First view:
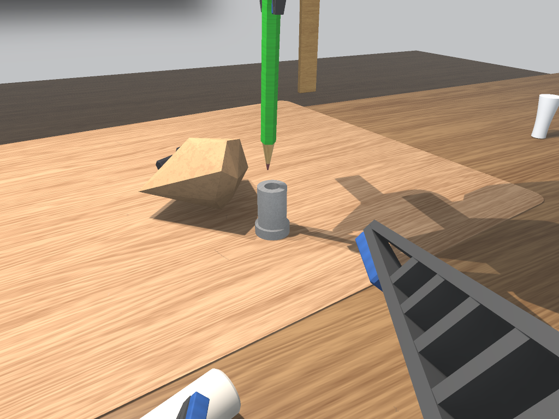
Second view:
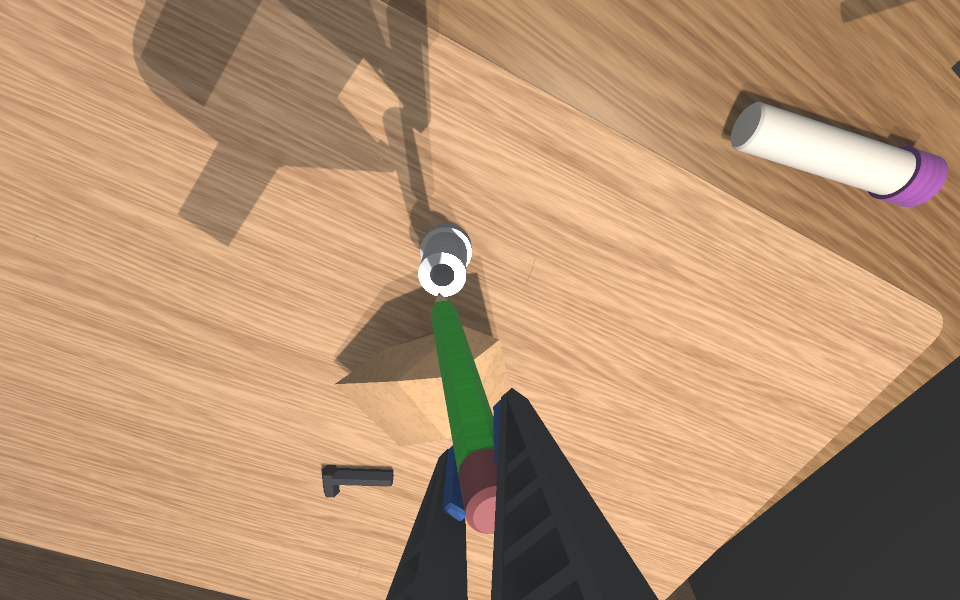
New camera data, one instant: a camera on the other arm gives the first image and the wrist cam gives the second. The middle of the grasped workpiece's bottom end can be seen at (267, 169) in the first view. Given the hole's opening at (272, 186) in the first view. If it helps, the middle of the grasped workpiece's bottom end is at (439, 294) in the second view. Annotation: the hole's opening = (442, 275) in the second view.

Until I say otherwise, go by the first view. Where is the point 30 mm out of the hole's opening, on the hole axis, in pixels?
(271, 139)
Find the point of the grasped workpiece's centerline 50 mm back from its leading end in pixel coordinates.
(269, 91)
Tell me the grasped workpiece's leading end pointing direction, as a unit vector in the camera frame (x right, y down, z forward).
[-0.04, 0.77, 0.64]
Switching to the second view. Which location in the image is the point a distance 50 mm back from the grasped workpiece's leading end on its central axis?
(453, 349)
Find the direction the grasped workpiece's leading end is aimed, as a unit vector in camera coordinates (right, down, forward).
[-0.17, -0.31, 0.94]
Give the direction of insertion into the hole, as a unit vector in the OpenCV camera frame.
[-0.03, -0.43, 0.90]
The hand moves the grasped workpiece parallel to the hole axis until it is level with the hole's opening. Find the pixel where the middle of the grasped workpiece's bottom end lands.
(440, 283)
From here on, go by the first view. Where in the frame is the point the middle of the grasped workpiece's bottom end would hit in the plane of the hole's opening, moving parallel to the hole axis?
(267, 184)
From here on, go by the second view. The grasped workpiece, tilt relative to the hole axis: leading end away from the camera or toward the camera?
Away
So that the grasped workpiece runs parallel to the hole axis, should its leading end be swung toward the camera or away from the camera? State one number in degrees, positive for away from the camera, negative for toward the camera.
-9
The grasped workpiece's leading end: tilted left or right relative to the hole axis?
Left
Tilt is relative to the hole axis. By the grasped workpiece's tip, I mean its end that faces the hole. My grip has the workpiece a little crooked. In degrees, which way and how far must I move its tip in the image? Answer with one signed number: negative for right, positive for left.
-7°
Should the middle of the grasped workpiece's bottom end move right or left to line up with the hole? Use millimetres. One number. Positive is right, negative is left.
0.0
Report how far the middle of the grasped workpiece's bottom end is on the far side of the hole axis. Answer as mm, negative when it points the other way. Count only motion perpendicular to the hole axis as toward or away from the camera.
+3.5
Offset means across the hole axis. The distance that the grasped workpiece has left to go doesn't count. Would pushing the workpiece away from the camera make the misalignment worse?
Yes
